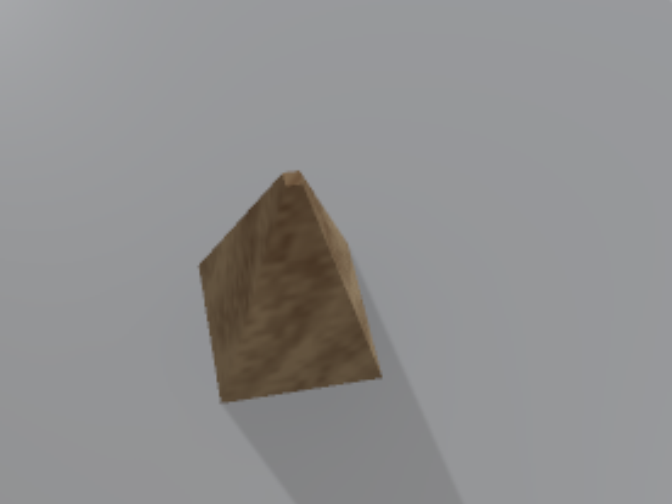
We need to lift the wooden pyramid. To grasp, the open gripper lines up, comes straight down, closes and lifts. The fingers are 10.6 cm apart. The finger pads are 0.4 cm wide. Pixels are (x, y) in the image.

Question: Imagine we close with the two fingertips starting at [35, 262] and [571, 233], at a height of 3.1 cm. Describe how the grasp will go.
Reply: It's held firmly, and lifts cleanly.
